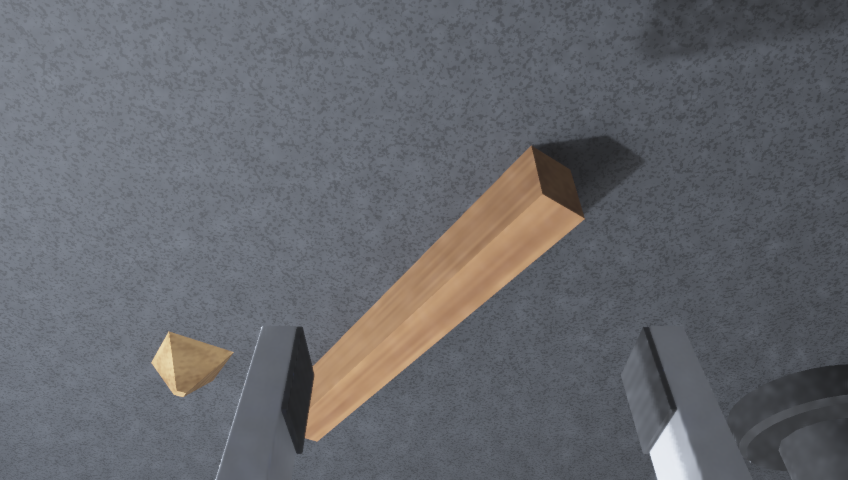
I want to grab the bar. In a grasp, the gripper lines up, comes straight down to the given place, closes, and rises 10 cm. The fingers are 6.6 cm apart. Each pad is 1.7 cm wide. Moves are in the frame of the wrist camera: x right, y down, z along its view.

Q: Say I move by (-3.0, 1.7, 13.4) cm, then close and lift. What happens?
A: It's held firmly, and lifts cleanly.

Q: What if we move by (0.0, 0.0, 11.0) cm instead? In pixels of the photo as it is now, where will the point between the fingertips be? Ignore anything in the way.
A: (447, 297)

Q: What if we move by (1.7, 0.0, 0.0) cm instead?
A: (551, 351)

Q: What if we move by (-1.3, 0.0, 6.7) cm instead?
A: (412, 310)

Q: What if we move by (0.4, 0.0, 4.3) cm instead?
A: (473, 321)

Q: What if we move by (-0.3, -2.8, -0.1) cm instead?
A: (457, 215)

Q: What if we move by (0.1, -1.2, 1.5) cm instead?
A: (467, 285)

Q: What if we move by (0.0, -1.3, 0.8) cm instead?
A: (467, 284)
